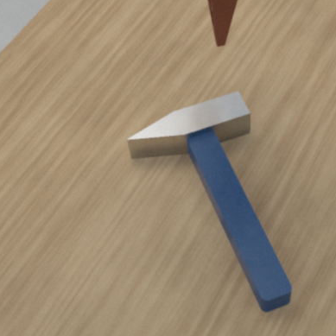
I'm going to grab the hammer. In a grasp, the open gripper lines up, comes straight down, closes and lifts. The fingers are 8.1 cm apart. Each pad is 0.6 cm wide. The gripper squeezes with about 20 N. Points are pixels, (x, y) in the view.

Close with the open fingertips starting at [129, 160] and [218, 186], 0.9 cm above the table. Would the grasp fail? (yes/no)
yes
